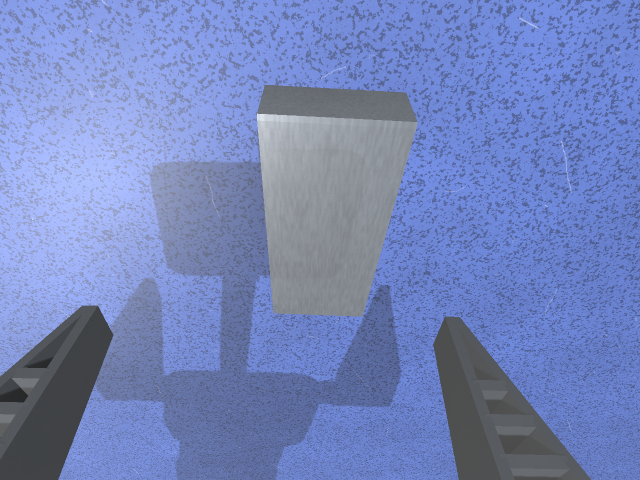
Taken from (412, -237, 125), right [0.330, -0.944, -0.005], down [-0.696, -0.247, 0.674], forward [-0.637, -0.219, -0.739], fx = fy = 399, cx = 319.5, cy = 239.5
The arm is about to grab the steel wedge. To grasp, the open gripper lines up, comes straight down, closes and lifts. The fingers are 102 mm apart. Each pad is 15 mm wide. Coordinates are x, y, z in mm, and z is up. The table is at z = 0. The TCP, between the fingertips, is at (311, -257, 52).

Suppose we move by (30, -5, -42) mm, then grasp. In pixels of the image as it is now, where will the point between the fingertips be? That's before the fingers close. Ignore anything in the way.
(322, 177)

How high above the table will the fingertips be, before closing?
10 mm

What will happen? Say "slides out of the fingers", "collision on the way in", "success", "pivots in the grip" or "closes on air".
success

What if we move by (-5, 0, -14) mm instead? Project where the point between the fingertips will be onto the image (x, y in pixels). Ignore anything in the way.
(275, 301)

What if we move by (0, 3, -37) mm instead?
(274, 241)

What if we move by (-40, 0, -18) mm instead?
(252, 344)

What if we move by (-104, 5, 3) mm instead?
(206, 453)
